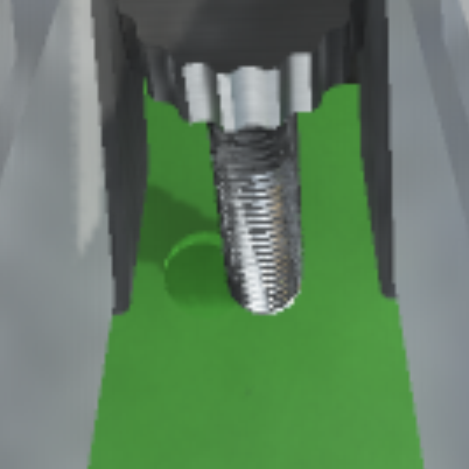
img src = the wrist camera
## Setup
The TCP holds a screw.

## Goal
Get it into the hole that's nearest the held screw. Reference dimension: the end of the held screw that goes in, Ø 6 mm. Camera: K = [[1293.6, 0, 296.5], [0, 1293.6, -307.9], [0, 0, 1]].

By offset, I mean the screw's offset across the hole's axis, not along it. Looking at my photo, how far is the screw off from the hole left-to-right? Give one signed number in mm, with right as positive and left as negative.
+4.4 mm
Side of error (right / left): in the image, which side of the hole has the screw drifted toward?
Right
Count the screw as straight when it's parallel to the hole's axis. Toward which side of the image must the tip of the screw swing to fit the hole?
Left
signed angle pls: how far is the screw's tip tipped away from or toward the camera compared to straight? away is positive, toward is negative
-2°
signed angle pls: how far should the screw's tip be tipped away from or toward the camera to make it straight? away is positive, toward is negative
+2°
